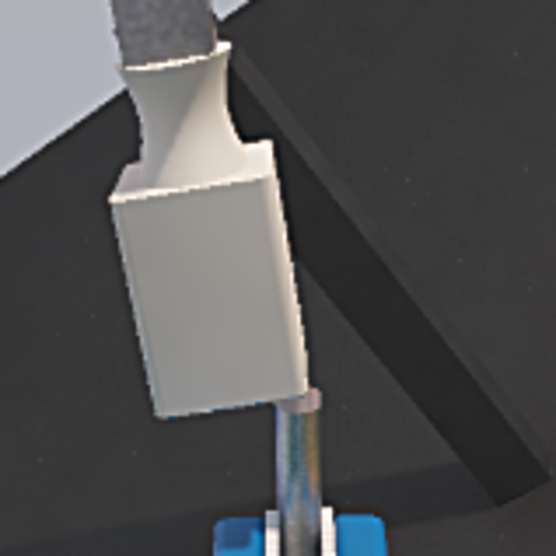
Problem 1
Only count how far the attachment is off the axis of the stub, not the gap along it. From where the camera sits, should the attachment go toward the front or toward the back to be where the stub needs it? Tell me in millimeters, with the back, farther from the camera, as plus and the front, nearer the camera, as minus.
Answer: -1.7 mm

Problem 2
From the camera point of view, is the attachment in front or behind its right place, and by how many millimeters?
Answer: Behind, 1.7 mm

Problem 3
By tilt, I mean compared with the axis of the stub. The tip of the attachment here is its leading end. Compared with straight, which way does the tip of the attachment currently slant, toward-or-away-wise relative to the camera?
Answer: Toward the camera

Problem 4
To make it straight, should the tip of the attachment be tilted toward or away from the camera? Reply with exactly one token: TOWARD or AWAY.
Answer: AWAY

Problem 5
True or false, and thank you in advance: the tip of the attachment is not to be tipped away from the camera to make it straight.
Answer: False

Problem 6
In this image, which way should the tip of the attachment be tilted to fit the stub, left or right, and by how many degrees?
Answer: Left, 8.3 degrees

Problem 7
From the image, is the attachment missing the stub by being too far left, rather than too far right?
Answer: Yes
